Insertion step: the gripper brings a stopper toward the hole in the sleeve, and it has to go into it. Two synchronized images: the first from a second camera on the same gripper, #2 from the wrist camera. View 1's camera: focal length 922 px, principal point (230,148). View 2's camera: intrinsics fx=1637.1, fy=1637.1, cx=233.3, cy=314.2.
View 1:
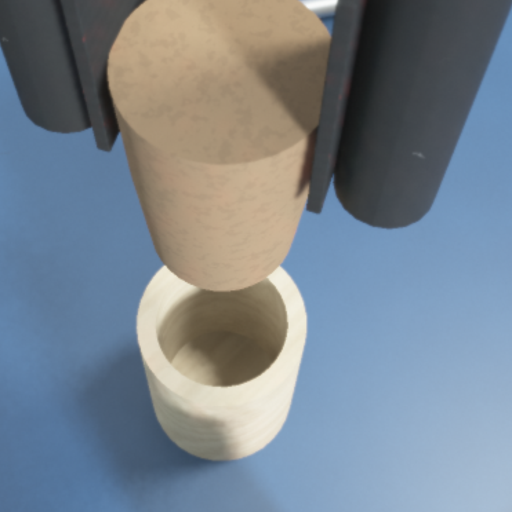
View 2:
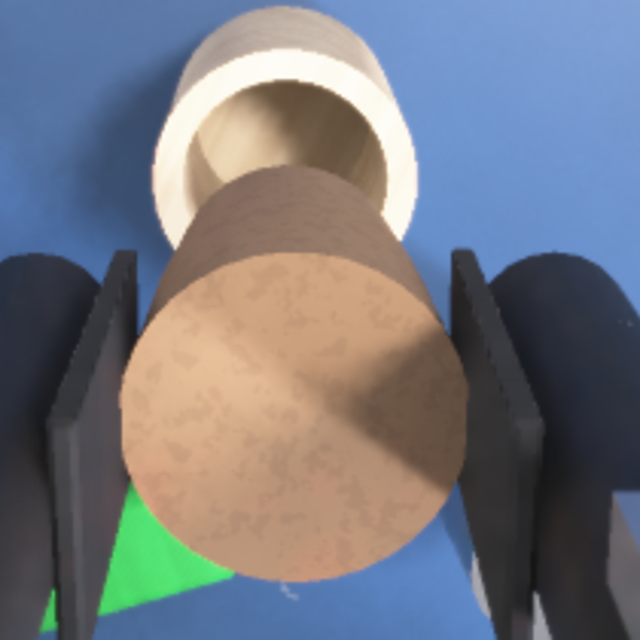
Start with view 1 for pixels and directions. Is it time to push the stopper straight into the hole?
Yes. It's lined up and straight, so guide it straight in.
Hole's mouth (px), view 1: (221,321)
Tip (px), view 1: (222,224)
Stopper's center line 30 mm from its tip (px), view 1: (223,109)
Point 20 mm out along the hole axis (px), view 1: (221,278)
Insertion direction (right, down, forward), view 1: [-0.01, 0.51, 0.86]
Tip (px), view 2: (288,273)
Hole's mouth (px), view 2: (284,181)
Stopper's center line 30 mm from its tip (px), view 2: (292,380)
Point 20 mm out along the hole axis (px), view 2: (286,223)
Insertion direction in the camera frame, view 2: [0.02, -0.30, 0.95]
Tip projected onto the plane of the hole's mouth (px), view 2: (285,180)
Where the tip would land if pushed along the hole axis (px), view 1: (222,321)
